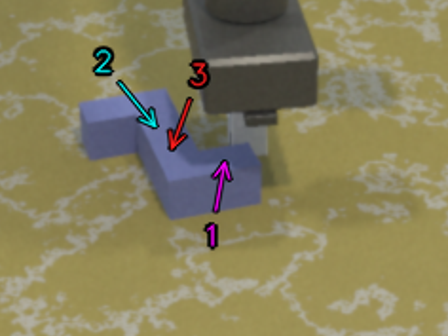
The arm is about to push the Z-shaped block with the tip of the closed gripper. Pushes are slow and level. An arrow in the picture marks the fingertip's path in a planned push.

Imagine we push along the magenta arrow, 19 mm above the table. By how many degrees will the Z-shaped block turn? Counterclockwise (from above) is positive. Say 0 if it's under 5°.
14

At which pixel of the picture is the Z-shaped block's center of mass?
[167, 151]

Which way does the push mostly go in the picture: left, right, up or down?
up
